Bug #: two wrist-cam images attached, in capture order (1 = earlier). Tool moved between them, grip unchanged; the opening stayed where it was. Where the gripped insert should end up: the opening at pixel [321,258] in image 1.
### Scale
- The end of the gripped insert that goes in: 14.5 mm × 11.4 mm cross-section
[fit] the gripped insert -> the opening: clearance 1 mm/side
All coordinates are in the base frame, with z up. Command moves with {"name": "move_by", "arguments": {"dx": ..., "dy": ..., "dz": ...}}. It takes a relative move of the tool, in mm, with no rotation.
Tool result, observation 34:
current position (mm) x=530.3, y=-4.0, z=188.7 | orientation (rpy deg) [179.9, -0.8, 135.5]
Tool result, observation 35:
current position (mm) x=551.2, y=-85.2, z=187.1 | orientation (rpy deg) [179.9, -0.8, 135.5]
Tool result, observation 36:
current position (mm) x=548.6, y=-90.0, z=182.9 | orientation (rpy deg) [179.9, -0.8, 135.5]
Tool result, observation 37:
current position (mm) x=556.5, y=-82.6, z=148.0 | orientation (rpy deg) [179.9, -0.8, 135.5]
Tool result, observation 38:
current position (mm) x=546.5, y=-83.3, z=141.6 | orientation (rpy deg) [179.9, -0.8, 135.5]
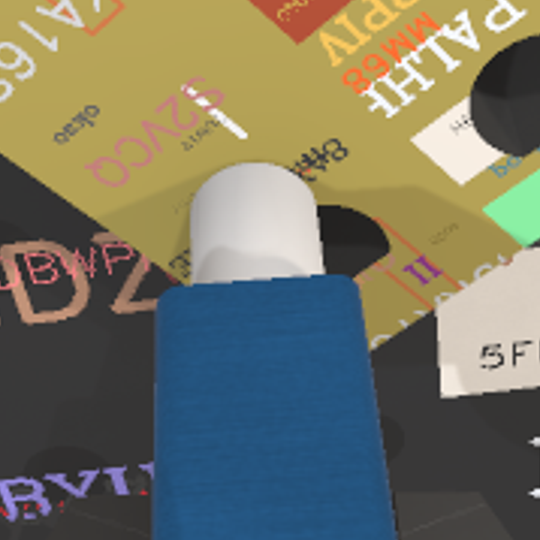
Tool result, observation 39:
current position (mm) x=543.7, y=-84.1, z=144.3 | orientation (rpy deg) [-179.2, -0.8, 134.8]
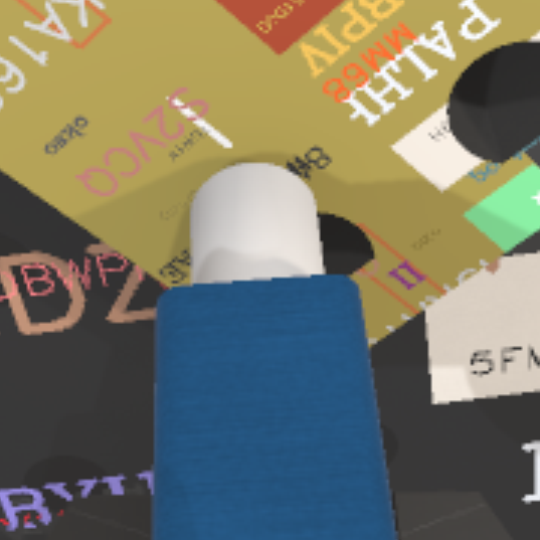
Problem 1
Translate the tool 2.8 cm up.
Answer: {"name": "move_by", "arguments": {"dx": 0.0, "dy": 0.0, "dz": 28.0}}
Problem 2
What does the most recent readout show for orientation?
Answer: [-179.2, -0.8, 134.8]
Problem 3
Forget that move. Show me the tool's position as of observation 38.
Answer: x=546.5, y=-83.3, z=141.6
